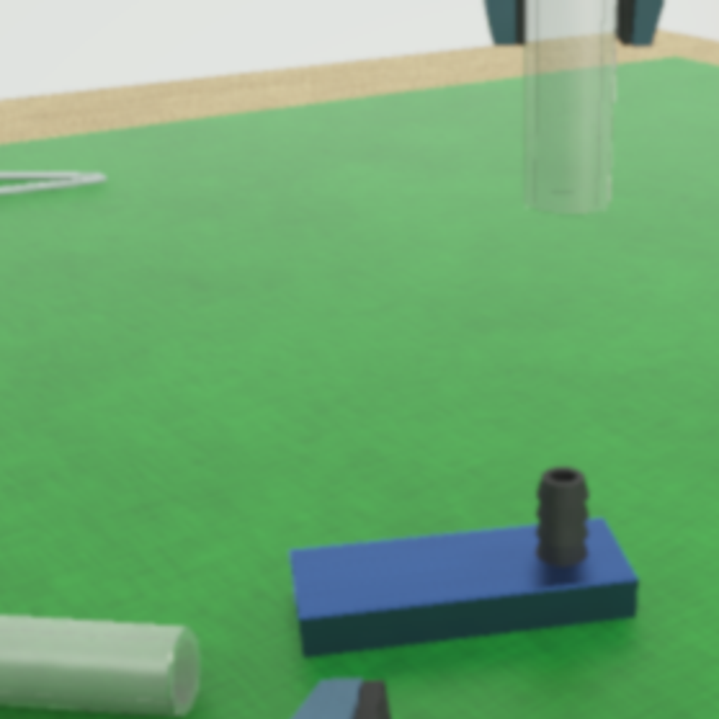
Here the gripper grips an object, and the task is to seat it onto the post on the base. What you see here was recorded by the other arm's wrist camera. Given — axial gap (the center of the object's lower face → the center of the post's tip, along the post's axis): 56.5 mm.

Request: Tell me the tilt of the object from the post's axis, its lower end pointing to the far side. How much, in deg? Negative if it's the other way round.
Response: 0

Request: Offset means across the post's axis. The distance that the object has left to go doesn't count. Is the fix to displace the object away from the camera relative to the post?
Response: No

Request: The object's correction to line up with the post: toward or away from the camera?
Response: Toward
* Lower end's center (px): (566, 203)
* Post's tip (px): (563, 476)
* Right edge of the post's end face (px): (584, 476)
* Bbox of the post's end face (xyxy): [541, 466, 584, 486]
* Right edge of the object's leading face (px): (609, 204)
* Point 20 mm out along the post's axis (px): (564, 392)
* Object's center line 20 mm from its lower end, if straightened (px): (568, 98)
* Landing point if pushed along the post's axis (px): (561, 453)
